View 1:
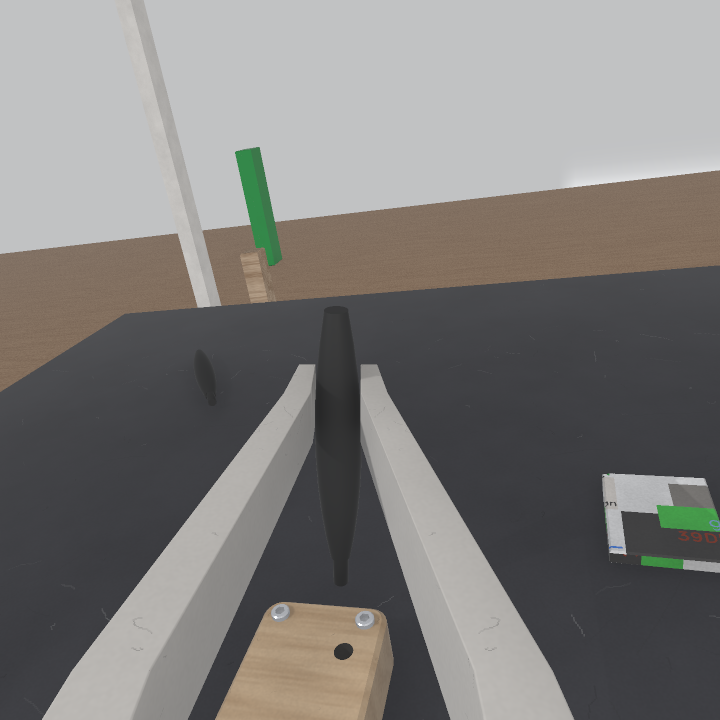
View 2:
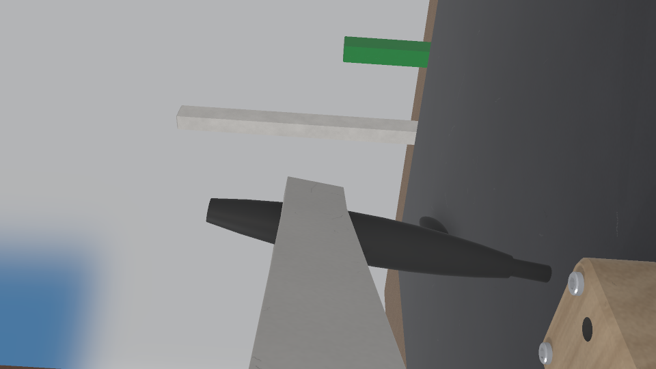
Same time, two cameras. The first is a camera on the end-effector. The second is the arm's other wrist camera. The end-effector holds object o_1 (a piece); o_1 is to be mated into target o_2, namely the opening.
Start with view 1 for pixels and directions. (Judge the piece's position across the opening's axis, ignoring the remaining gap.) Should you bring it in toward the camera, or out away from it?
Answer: In toward the camera
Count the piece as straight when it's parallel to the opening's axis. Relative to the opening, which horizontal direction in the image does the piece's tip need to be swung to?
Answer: Right
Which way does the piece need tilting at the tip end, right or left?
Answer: Right
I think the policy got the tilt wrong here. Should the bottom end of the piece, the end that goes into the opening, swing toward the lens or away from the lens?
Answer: toward
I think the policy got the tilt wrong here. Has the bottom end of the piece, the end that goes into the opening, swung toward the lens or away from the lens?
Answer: away
